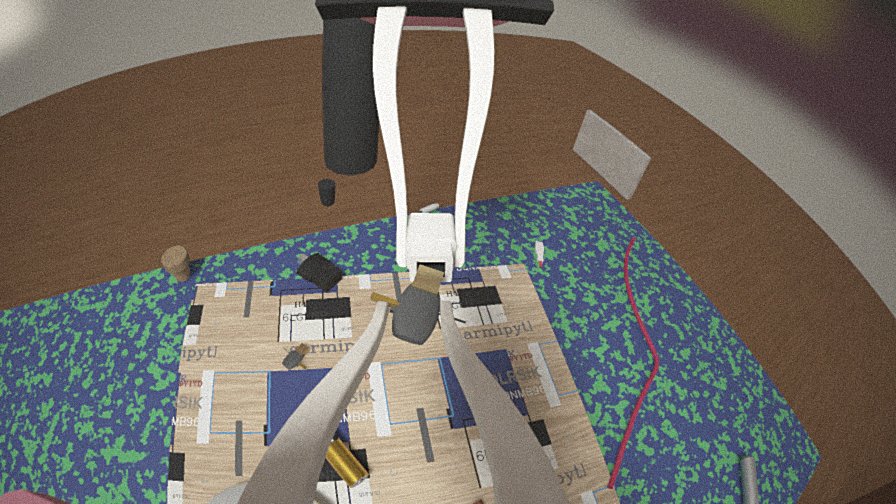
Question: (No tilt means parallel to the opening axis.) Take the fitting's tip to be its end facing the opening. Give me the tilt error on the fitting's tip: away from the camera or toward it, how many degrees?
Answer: Toward the camera, 7°

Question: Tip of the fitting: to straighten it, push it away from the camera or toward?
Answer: Away

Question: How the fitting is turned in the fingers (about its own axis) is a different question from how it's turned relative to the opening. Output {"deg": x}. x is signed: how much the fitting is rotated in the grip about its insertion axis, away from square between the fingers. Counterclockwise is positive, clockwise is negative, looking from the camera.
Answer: {"deg": -10}

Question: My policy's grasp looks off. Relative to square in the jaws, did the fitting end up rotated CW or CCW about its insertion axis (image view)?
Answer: CW

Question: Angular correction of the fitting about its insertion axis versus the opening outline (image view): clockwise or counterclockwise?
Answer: counterclockwise

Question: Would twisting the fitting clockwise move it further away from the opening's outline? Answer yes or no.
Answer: Yes

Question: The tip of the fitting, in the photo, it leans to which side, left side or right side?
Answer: right

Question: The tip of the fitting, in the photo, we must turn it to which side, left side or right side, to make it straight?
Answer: left

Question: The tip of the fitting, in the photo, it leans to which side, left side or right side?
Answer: right
